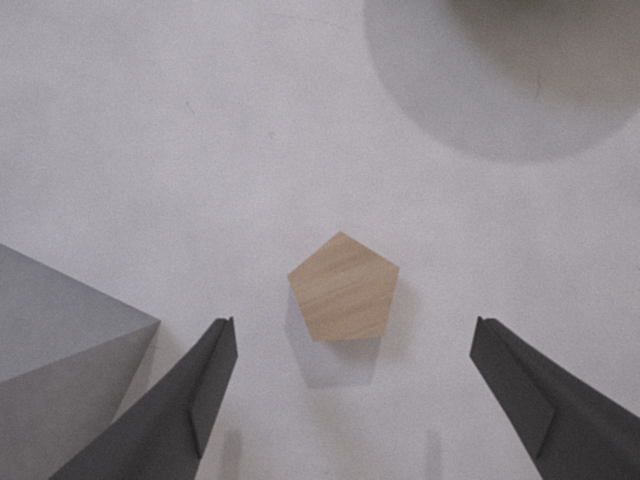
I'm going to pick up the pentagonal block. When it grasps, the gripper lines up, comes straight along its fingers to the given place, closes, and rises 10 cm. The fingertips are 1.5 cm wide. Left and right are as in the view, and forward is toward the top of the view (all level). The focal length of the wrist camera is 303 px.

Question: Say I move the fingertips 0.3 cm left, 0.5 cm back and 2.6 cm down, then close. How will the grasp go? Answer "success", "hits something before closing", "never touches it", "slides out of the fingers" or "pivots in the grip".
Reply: success

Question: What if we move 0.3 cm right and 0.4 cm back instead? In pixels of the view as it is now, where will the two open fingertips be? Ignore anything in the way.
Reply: (245, 348) and (482, 348)

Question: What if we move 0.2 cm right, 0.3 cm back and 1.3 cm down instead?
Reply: (251, 336) and (460, 336)
